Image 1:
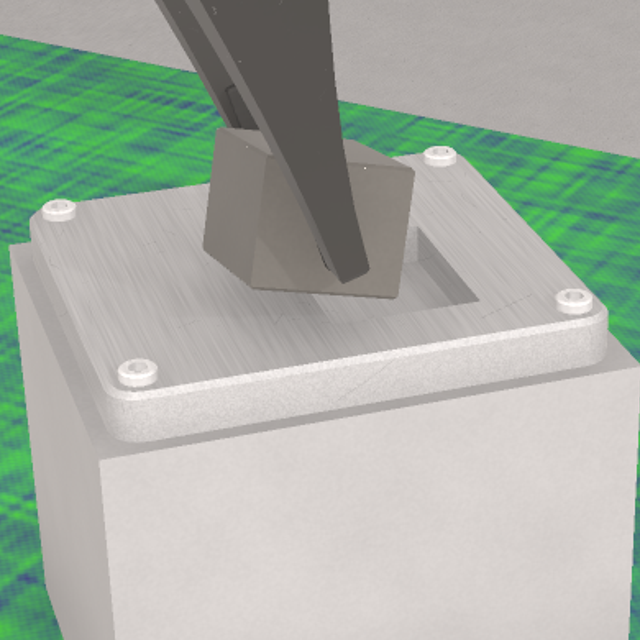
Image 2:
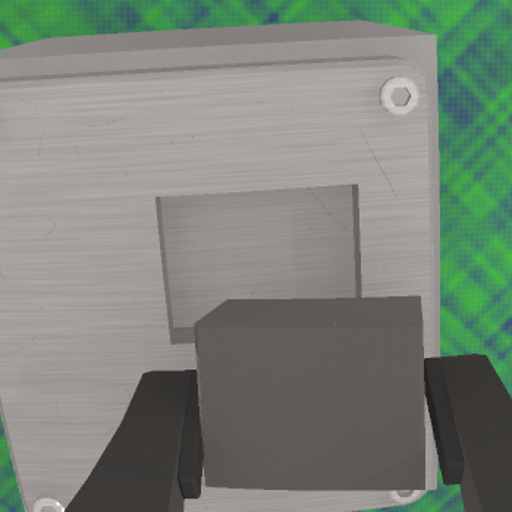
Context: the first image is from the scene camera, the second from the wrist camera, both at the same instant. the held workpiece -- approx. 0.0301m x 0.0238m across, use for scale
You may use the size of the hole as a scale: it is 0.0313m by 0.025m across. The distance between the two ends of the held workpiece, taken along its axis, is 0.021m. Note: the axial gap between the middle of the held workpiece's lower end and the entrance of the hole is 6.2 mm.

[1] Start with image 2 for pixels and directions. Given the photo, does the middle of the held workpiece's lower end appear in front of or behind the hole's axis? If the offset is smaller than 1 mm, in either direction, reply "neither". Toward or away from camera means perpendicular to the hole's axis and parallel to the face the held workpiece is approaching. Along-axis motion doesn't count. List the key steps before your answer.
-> Image 2: leading end at [325, 371], hole at [262, 267]
Image 1: leading end at [296, 275], hole at [377, 273]
Let g be the gap along the axis, d the offset away from image 2's camera, and s the offset to the right in image 2
s ≈ 6.6 mm
In image 2 it looks 17.7 mm out along the axis: 0.34 g + 0.94 d - 0.07 s = 17.7
In image 1 it looks -0.1 mm out along the axis: 0.9 g - 0.18 d - 0.39 s = -0.1
Solving: g = 6.2 mm, d = 17.1 mm
Final answer: behind
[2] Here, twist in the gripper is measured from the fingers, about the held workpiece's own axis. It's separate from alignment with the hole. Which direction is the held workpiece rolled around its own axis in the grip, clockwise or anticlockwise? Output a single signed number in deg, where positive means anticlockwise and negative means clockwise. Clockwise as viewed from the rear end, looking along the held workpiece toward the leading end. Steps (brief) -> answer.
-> Across its leading end, its midline runs from [235, 370] to [418, 369]
Square in the fingers, that would run from [235, 372] to [418, 367]
So it's rolled about 1° clockwise
Final answer: -1
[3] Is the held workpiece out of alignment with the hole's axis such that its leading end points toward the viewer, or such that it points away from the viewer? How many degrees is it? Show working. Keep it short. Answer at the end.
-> Leading end at [325, 371]
20 mm back along its center line: [310, 409]
If it were straight, that would be at [343, 438]
The difference has a component of 30.9 px toward the viewer
At about 6.18 px/mm, that's 30.9 / 6.18 = 5.0 mm
Its rear end leans asin(5.0 / 20) = 14° that way, so its leading end points away from the viewer
Final answer: 14° away
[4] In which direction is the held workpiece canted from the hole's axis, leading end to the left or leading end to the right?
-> right
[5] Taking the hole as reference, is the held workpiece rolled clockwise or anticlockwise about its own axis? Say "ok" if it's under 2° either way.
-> ok
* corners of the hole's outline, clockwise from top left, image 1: [278, 246], [417, 225], [480, 301], [332, 325]
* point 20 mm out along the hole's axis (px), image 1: [375, 161]
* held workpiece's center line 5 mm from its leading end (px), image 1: [300, 244]
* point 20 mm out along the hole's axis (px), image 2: [268, 318]
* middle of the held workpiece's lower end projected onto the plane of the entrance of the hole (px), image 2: [321, 354]
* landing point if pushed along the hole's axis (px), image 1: [298, 309]
